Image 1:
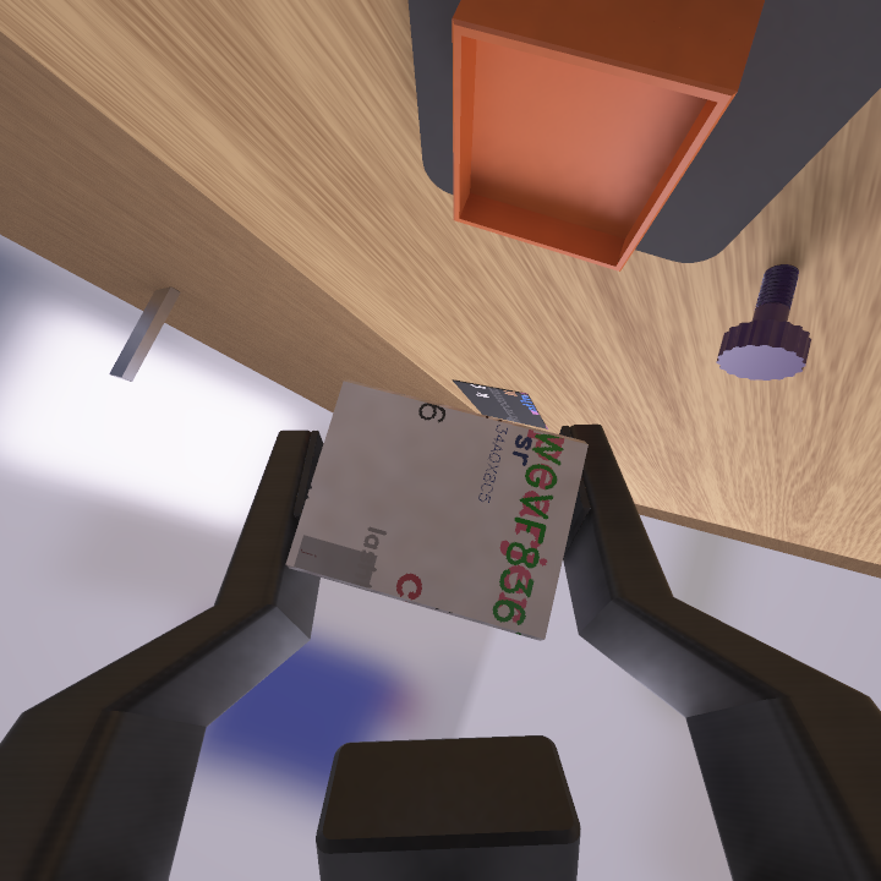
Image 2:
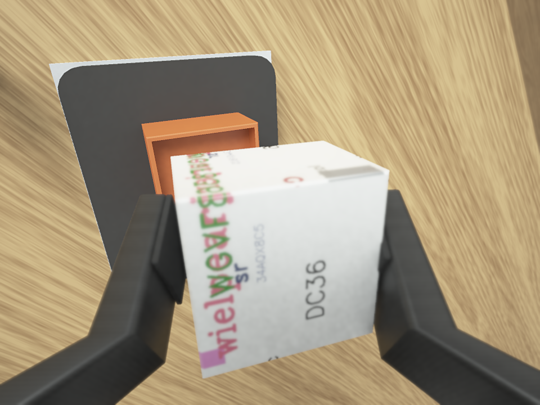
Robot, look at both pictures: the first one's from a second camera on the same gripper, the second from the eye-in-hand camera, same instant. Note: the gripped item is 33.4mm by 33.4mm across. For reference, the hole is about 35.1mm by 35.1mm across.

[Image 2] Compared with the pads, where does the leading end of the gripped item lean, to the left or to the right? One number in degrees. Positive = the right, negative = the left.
-16
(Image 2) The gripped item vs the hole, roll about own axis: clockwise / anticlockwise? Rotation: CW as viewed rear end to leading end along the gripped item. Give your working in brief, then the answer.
Across its leading end, its midline runs from [183, 229] to [319, 208]
Matched to the hole, that would run from [184, 231] to [319, 206]
So it's rolled about 2° clockwise
Final answer: clockwise
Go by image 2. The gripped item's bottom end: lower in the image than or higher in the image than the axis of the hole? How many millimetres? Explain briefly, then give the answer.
Leading end at [255, 218], hole at [211, 182]
Gap along the axis ≈ 46.7 mm
Pushed straight in, it lands at [209, 162]
Its miss has a component of 19.8 px toward the top of the picture
Scale that way ≈ 2.69 px/mm
Offset = 19.8 / 2.69 = 7.4 mm
Final answer: 7.4 mm higher
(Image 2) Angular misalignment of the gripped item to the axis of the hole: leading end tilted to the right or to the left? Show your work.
Leading end at [255, 218]
20 mm back along its center line: [282, 262]
If it were straight, that would be at [292, 264]
The difference has a component of 10.0 px to the left
At about 5.13 px/mm, that's 10.0 / 5.13 = 1.9 mm
Its rear end leans asin(1.9 / 20) = 5° that way, so its leading end points to the right
Final answer: right
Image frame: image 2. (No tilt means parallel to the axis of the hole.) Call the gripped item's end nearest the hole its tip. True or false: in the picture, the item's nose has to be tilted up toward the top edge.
True
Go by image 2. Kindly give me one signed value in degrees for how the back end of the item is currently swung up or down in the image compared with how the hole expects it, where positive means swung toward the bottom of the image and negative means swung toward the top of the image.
-2°
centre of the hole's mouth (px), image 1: [554, 175]
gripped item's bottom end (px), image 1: [461, 431]
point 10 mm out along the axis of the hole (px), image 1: [536, 223]
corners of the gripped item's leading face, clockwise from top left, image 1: [348, 379], [584, 441], [534, 464], [384, 424]
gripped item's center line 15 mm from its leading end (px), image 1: [438, 516]
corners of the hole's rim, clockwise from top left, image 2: [151, 141], [254, 127], [260, 215], [170, 236]
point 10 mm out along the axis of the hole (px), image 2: [218, 192]
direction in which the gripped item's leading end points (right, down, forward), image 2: [-0.29, -0.35, 0.89]
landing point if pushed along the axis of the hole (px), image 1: [545, 207]
